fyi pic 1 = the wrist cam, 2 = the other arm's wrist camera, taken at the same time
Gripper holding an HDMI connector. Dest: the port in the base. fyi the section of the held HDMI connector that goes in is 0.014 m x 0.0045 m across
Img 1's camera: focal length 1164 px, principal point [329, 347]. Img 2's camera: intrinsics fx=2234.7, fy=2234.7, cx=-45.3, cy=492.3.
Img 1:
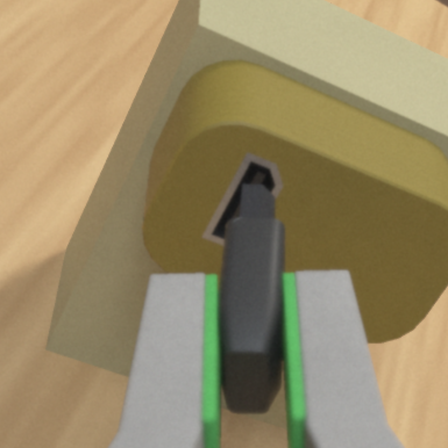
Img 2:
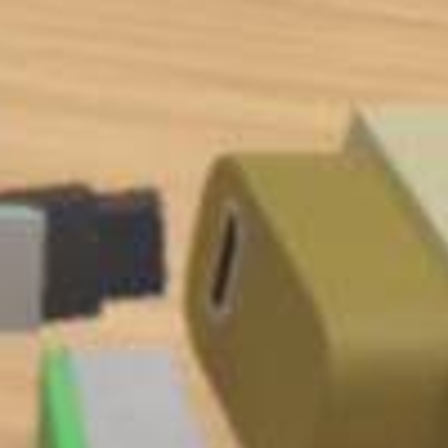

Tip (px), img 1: [259, 222]
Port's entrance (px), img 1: [245, 204]
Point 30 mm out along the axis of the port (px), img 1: [245, 328]
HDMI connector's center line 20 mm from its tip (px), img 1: [252, 318]
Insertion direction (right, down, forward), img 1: [-0.05, -0.64, 0.76]
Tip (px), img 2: [161, 242]
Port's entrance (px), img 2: [225, 263]
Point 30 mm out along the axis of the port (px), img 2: [4, 268]
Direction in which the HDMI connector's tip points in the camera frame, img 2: [0.98, -0.12, 0.16]
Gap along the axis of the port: 10 mm
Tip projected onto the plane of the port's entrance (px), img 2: [232, 240]
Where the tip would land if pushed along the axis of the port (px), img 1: [259, 186]

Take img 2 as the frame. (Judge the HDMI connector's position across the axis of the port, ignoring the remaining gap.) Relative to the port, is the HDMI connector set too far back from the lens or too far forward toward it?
Too far forward toward the lens, 3 mm.

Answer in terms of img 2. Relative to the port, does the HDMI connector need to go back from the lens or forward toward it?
Back from the lens, 3 mm.

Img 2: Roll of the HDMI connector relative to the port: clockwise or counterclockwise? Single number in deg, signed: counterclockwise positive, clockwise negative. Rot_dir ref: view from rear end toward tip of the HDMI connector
26

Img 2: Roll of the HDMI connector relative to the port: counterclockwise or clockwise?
Counterclockwise

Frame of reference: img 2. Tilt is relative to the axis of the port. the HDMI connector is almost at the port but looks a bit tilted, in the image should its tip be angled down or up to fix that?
its tip should be angled down.

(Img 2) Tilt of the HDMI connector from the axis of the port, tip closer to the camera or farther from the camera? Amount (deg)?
4 degrees closer

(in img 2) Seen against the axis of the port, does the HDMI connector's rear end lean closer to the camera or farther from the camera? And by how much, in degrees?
4 degrees farther

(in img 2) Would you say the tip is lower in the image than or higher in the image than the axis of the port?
Higher

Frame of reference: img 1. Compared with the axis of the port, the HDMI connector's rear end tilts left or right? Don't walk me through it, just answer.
Left

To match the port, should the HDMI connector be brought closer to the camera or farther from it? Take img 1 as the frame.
Farther
